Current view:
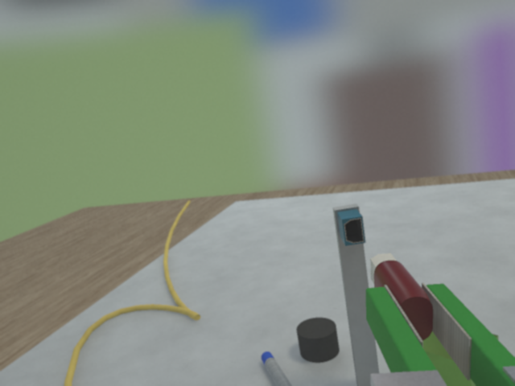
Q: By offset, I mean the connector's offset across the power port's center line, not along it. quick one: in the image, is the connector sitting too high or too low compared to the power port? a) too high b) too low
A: a
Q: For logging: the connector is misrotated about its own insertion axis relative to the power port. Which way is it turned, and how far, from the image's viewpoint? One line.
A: clockwise 5.5 degrees
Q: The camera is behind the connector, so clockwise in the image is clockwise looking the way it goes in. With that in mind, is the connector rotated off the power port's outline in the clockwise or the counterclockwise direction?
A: It's rotated off in the clockwise direction.
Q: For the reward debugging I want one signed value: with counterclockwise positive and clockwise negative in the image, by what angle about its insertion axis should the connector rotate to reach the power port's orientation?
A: 5.5°
